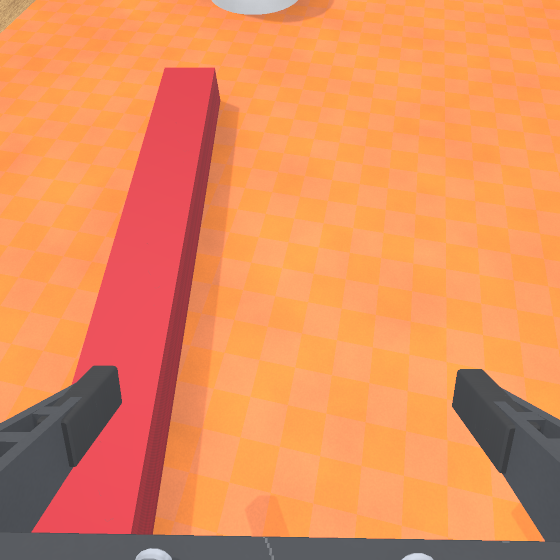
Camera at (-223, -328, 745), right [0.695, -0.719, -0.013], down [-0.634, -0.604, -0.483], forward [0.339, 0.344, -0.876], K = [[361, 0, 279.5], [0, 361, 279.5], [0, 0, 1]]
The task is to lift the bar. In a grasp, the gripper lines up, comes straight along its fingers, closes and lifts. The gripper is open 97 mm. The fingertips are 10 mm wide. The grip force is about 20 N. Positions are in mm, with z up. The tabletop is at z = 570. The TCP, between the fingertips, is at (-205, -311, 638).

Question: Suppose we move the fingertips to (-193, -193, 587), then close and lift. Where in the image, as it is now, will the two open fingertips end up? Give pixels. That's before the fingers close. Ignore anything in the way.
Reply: (53, 234) and (232, 234)

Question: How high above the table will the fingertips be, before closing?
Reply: 17 mm

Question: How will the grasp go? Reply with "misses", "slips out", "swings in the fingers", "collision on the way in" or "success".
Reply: success

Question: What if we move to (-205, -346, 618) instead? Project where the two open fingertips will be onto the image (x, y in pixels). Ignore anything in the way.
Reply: (209, 477) and (526, 482)

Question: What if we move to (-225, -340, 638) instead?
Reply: (118, 524) and (514, 531)

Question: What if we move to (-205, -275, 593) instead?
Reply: (114, 349) and (336, 351)
